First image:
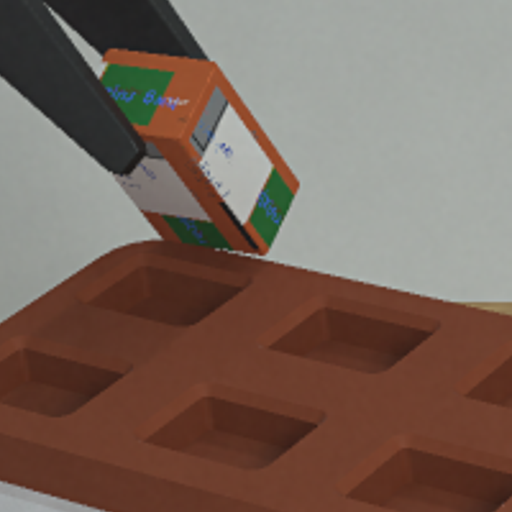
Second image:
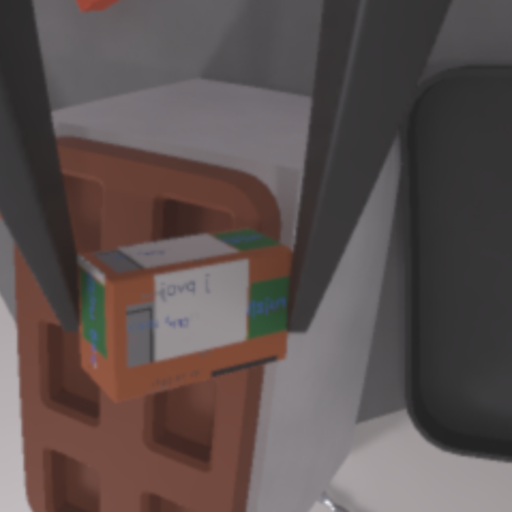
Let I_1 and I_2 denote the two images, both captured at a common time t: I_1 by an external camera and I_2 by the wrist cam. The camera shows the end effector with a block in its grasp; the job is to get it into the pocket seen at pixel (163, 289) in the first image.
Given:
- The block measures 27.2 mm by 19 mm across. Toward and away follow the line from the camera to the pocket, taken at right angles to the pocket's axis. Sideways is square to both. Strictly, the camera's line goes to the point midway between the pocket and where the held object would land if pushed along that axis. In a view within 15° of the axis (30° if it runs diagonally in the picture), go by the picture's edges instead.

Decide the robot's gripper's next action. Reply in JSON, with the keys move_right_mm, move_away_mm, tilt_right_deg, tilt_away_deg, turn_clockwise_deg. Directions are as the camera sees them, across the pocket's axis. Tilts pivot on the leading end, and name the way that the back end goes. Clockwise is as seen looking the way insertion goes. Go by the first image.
{"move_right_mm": -16.3, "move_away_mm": -18.2, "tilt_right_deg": 19, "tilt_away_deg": 25, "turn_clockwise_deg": 4}
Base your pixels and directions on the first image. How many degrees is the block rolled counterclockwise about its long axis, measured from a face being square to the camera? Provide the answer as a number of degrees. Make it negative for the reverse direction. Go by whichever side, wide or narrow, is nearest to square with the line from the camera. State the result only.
36
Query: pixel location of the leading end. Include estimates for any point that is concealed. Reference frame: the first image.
(230, 211)
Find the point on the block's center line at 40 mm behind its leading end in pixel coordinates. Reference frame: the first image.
(149, 101)
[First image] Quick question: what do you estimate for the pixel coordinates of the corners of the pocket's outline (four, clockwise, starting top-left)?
(80, 297), (141, 256), (246, 280), (187, 323)
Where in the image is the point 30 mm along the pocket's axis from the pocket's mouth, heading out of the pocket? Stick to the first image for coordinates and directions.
(142, 158)
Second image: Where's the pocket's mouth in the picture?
(190, 259)
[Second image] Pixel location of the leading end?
(266, 292)
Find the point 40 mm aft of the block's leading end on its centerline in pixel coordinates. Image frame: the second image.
(109, 325)
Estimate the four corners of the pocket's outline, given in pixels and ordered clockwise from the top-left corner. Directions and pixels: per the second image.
(159, 198), (229, 215), (220, 319), (154, 299)
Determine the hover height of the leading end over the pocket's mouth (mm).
6.6 mm
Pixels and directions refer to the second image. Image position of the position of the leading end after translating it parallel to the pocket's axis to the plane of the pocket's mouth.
(278, 283)
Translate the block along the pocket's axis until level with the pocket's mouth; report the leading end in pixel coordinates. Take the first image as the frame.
(235, 238)
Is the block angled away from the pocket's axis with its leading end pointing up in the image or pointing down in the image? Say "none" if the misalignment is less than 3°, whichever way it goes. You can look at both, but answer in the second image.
Down
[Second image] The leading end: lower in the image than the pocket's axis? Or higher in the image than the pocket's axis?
Lower
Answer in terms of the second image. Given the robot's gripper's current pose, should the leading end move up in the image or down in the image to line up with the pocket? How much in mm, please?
Up, 17.0 mm
